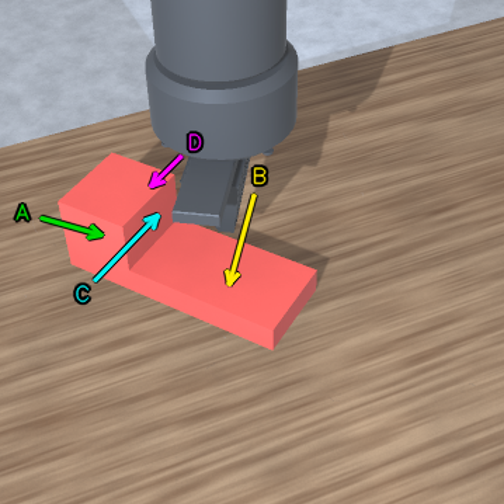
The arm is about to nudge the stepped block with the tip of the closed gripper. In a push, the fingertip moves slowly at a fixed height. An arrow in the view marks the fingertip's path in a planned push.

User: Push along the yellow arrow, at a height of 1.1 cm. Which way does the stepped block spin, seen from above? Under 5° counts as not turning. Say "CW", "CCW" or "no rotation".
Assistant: CW

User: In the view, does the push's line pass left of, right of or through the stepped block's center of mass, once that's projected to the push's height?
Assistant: Right of it

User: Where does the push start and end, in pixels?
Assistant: From (254, 195) to (229, 283)
